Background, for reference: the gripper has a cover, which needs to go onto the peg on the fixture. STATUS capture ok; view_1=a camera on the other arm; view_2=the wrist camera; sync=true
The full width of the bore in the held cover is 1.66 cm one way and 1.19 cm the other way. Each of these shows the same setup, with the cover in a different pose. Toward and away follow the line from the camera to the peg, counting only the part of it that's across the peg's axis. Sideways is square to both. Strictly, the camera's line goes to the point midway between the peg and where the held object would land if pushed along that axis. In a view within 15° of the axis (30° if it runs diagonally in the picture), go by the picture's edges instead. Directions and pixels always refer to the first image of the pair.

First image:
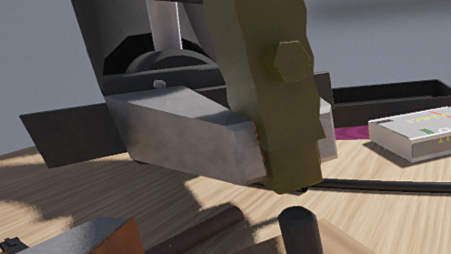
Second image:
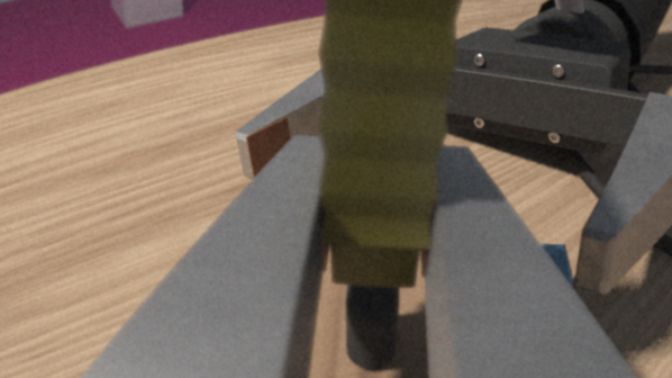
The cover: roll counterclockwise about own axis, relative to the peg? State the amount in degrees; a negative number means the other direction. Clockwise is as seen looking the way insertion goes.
0
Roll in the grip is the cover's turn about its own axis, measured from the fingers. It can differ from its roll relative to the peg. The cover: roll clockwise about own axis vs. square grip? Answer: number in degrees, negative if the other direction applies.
0
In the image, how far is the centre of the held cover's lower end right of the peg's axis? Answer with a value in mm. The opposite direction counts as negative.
0.0
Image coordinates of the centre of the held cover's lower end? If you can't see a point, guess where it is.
(288, 180)
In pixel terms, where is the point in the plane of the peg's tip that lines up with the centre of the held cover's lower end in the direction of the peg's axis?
(295, 212)

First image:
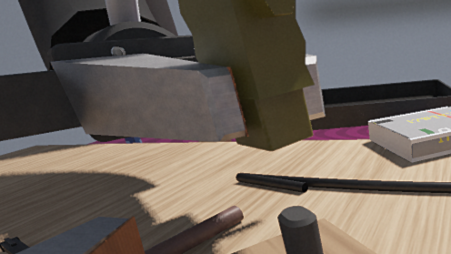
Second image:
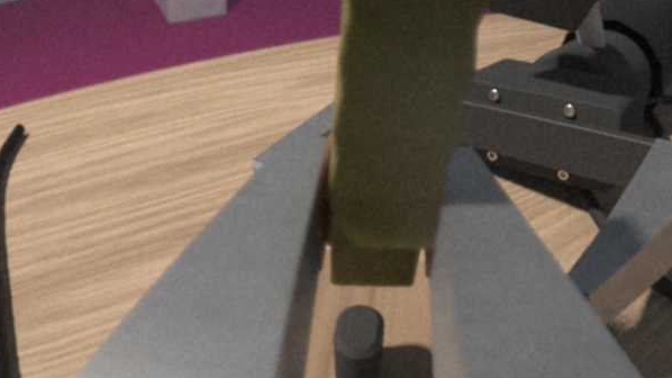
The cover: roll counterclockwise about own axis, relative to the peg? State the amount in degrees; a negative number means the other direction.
11
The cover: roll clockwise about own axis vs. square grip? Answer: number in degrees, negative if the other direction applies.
-5
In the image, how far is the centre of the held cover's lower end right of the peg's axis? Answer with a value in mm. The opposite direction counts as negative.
-1.5
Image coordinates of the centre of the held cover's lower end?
(274, 140)
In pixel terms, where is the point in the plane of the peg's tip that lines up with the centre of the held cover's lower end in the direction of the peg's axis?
(291, 214)

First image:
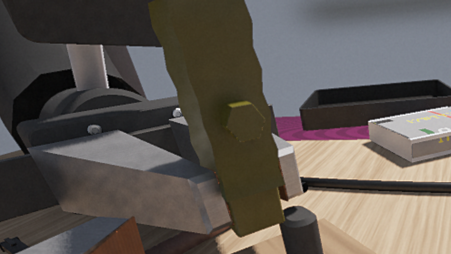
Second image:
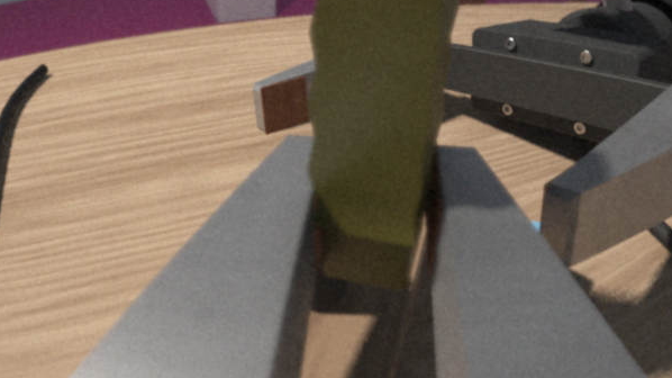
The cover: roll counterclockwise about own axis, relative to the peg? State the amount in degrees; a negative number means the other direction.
0
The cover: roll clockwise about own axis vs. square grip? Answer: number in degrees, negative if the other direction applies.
11
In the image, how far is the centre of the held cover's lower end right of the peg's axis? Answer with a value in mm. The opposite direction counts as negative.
-14.3
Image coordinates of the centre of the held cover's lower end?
(252, 218)
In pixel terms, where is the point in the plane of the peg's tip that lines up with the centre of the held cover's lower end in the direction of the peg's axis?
(252, 219)

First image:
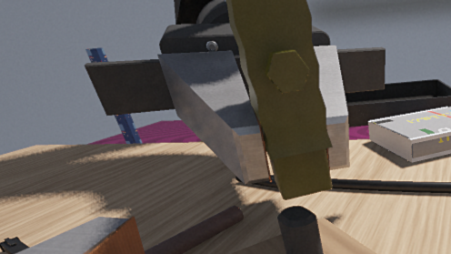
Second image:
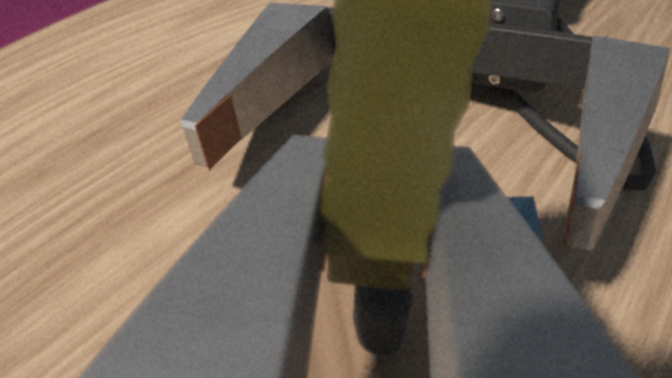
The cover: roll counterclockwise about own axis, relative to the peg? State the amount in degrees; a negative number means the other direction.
-15
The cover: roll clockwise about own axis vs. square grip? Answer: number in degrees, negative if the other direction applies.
0
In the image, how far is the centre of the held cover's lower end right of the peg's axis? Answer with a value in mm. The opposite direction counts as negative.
4.0
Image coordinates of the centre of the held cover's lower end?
(302, 183)
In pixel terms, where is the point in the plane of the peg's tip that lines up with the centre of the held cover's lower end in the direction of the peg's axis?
(308, 212)

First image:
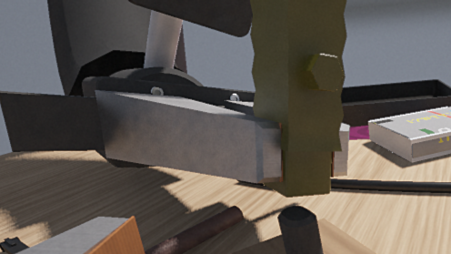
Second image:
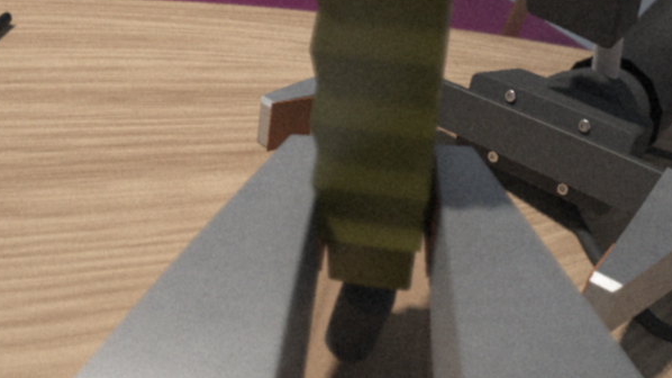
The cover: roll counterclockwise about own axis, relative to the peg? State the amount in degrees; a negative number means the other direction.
0
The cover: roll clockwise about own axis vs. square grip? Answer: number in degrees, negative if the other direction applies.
7
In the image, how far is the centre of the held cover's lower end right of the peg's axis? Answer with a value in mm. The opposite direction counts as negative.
1.6
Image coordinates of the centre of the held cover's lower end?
(295, 189)
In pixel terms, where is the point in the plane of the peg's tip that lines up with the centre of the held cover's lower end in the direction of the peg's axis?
(300, 211)
